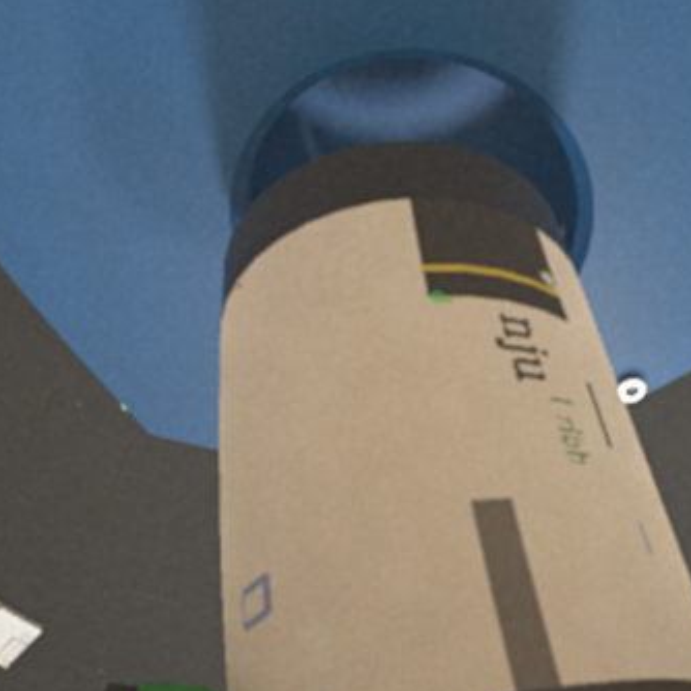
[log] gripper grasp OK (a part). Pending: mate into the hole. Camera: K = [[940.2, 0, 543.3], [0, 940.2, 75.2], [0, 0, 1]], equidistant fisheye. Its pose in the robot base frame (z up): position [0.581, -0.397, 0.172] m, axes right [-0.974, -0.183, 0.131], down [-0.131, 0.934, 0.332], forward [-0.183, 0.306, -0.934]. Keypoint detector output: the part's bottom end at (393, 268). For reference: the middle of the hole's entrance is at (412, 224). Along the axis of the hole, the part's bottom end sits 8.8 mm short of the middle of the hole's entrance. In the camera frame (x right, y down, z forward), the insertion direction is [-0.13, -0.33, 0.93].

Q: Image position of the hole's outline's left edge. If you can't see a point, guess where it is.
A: (243, 220)
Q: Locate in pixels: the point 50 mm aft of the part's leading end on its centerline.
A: (456, 612)
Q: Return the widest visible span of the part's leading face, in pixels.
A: 306 px
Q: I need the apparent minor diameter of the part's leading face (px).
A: 219 px
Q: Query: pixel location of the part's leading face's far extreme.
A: (390, 366)
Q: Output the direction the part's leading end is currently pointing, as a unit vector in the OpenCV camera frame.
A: [-0.23, -0.54, 0.81]
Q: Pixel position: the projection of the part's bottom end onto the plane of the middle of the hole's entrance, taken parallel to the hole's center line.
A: (394, 236)
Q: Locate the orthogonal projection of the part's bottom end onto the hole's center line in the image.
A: (412, 255)
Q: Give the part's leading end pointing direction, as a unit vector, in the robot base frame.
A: [0.14, -0.21, -0.97]
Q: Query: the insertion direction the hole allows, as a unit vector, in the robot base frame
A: [0.00, 0.00, -1.00]
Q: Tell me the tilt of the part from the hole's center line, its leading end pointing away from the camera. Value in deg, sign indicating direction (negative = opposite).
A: -13
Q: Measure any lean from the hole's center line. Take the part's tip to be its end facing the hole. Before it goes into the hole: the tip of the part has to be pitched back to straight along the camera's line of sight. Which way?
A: Away from the lens
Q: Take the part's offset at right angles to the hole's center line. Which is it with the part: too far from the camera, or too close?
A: Too far from the camera, 2 mm.
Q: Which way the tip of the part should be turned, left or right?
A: It should be turned to the right.
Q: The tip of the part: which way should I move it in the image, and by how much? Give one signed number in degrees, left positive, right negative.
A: -7°
